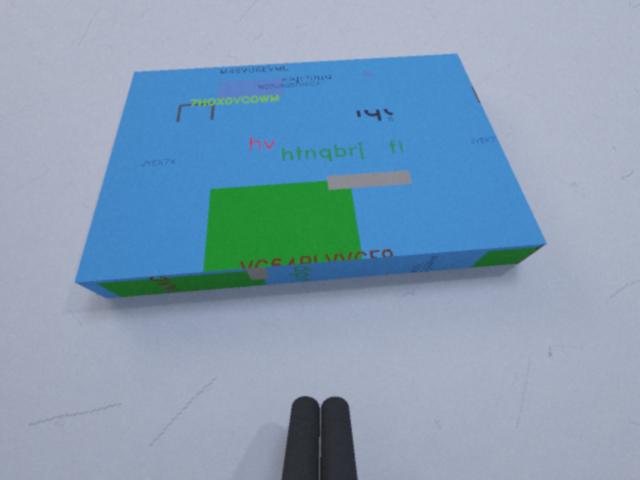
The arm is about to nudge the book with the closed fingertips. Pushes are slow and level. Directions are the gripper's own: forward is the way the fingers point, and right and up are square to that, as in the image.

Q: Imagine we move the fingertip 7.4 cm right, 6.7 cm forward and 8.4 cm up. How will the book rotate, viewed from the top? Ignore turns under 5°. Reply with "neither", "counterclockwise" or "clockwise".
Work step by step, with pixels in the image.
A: The push goes from (320, 415) to (478, 158).
In the image, it goes mostly up.
The center of mass is at (307, 158). Projected to the push's height, it's at (307, 150).
The push's line passes right of the center of mass.
Pushing up, right of the center of mass, turns it counterclockwise.
Answer: counterclockwise

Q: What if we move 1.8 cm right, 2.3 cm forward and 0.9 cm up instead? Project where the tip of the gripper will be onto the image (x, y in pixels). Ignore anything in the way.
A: (367, 350)
